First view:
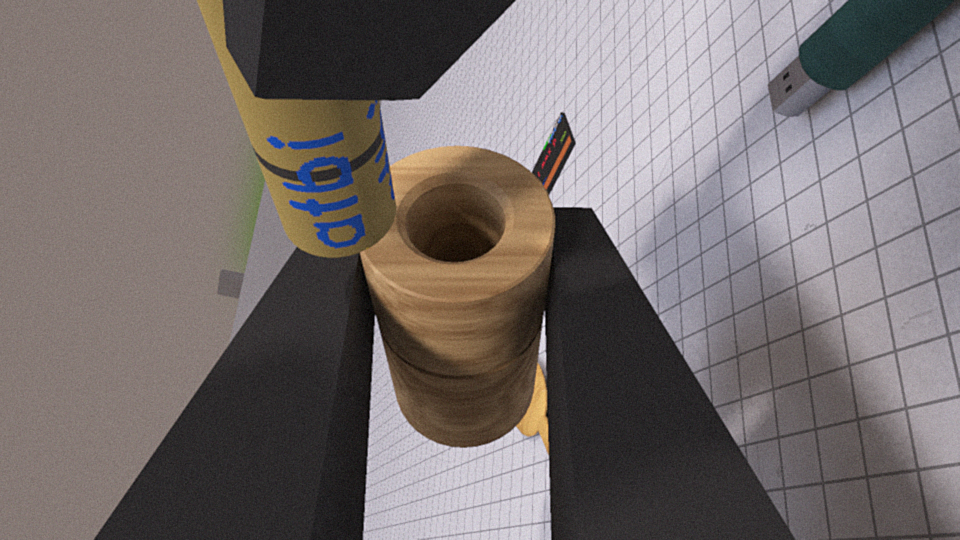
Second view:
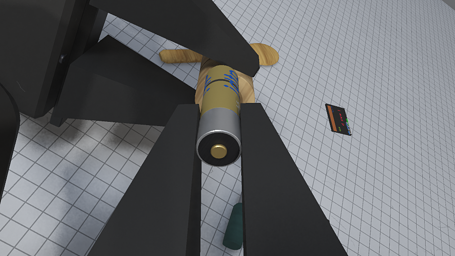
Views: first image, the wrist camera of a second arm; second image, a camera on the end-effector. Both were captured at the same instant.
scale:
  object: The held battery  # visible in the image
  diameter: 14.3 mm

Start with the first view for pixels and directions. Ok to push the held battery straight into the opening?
No. Move the held battery 15.3 mm right and 6.1 mm away from the camera. Then slide it straight in.
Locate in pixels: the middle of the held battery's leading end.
(340, 213)
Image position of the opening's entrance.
(455, 216)
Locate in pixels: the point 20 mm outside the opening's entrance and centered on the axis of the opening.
(449, 115)
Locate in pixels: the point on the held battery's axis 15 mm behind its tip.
(317, 126)
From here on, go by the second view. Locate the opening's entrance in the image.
(224, 100)
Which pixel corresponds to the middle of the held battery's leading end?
(221, 80)
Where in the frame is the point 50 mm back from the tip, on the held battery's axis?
(218, 150)
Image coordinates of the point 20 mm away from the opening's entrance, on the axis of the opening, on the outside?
(224, 122)
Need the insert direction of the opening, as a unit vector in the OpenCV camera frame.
[0.00, -0.54, 0.84]
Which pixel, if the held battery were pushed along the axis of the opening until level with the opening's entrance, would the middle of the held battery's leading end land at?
(222, 69)
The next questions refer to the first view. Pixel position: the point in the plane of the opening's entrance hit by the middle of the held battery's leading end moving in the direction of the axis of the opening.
(354, 265)
